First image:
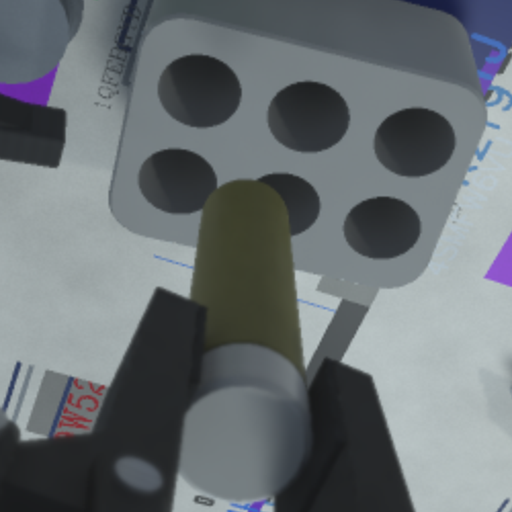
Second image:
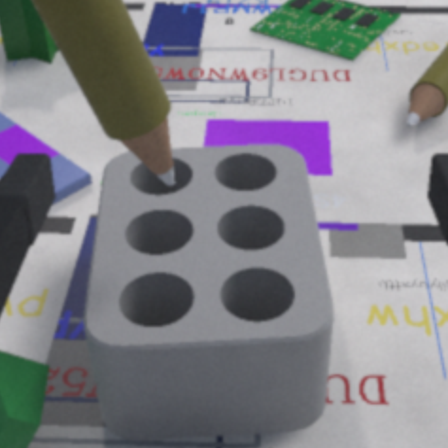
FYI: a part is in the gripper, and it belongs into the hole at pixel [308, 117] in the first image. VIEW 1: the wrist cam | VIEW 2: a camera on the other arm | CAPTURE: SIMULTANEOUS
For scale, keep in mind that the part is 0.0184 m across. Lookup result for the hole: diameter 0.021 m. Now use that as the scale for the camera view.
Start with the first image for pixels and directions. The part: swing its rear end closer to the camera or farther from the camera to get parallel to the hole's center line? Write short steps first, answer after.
If it were straight, the part would be seen about 34° from end-on
It's seen about 17° from end-on
Its rear end leans 34 - 17 = 17° closer to the camera, so its leading end points farther from the camera
Answer: farther
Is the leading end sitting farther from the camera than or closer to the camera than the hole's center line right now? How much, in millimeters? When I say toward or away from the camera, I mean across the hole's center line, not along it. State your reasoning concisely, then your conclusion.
The first image: leading end at (245, 188), hole at (308, 117)
The second image: leading end at (171, 183), hole at (159, 231)
Let g be the gap along the axis, d the offset away from the first image's camera, and s the offset to the right in the first image
s ≈ -13.9 mm
In the first image it looks 16.7 mm out along the axis: 0.5 g + 0.86 d + 0.05 s = 16.7
In the second image it looks 12.6 mm out along the axis: 0.75 g + 0.06 d + 0.66 s = 12.6
Solving: g = 28.8 mm, d = 3.5 mm
Answer: 3.5 mm farther
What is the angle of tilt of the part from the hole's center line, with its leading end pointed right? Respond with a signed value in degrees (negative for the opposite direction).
-3
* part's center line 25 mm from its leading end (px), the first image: (244, 223)
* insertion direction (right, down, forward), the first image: [0.02, -0.53, 0.85]
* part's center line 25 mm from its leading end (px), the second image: (134, 111)
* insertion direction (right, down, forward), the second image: [0.01, 0.78, 0.63]
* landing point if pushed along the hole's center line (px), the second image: (178, 260)
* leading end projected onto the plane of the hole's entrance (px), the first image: (252, 125)
